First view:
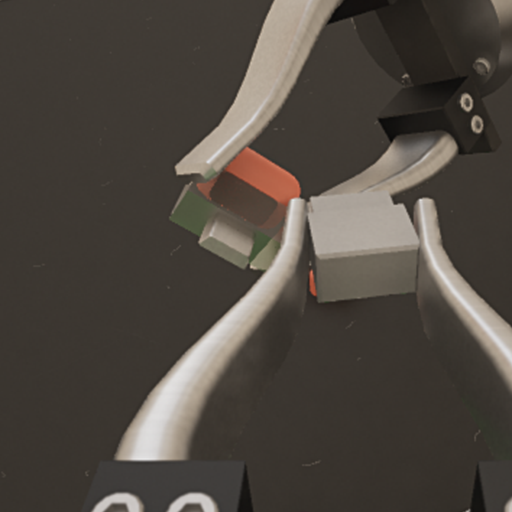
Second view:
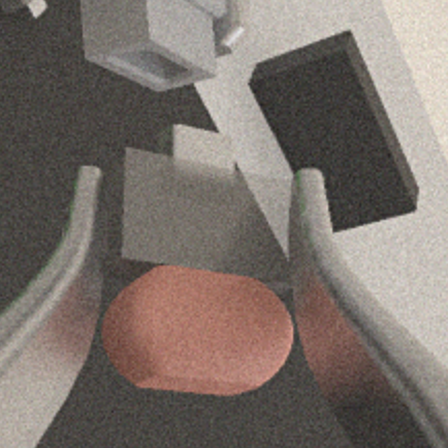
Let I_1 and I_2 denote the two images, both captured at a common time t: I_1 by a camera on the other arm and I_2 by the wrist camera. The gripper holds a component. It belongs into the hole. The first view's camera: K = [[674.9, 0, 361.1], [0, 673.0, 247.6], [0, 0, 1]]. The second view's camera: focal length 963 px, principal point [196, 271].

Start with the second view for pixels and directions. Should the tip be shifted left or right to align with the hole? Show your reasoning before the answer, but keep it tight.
Tip at [199, 135], hole at [154, 67]
Gap along the axis ≈ 1.2 mm
Pushed straight in, it lands at [198, 127]
Its miss has a component of 38.2 px right
Scale that way ≈ 7.29 px/mm
Offset = 38.2 / 7.29 = 5.2 mm
Answer: left

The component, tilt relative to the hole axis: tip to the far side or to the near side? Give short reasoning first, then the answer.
If it were straight, the component would be seen about 75° from end-on
It's seen about 65° from end-on
Its back end leans 75 - 65 = 10° to the near side, so its tip points to the far side
Answer: far side

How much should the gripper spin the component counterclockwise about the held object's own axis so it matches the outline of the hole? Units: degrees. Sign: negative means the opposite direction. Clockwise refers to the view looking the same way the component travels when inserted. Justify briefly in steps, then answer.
Across its tip, its midline runs from [165, 127] to [232, 142]
Matched to the hole, that would run from [181, 120] to [216, 149]
So it's rolled about 35° counterclockwise
Answer: -35

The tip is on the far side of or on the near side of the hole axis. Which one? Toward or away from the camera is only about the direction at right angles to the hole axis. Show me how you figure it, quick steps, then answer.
The second view: tip at [199, 135], hole at [154, 67]
The first view: tip at [225, 251], hole at [349, 210]
Let g be the gap along the axis, d the offset away from the second view's camera, and s the offset to the right in the second view
s ≈ 5.2 mm
In the second view it looks 10.4 mm out along the axis: 0.95 g + 0.33 d - 0.01 s = 10.4
In the first view it looks -29.3 mm across the axis (right is positive): -0.97 d - 0.23 s = -29.3
Solving: g = 0.9 mm, d = 29.0 mm
Answer: far side

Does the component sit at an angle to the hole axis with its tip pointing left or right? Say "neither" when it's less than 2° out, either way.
right

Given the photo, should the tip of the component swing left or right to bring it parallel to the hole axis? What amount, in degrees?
left, 6°
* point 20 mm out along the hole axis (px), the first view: [336, 168]
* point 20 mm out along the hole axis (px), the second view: [169, 229]
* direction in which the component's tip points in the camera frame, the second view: [0.01, -0.96, 0.29]
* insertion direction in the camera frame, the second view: [-0.09, -0.99, 0.12]
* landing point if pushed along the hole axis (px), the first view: [225, 254]
